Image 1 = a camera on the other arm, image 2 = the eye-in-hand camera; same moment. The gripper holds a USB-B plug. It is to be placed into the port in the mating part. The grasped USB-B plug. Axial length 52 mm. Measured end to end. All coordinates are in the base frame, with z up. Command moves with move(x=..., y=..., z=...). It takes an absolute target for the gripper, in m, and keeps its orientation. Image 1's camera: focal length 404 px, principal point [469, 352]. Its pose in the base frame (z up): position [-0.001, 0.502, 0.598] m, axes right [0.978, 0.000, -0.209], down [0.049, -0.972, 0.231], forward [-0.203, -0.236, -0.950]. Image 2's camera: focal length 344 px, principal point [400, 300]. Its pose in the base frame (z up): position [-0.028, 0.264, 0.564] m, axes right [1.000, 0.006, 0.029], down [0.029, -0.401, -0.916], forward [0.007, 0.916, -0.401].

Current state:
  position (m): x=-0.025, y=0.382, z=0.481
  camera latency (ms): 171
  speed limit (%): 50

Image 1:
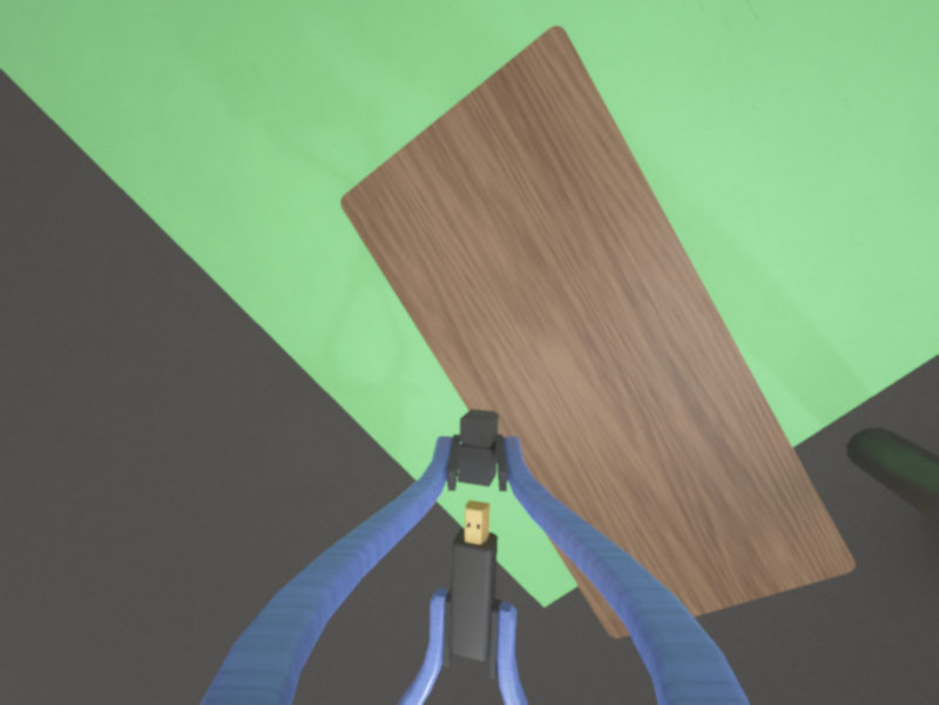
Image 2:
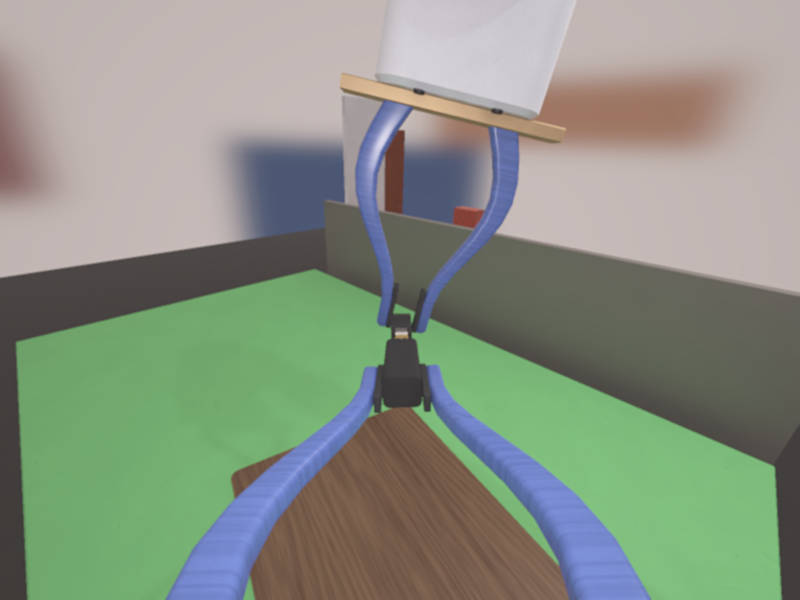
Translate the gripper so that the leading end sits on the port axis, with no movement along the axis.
move(x=-0.025, y=0.382, z=0.481)
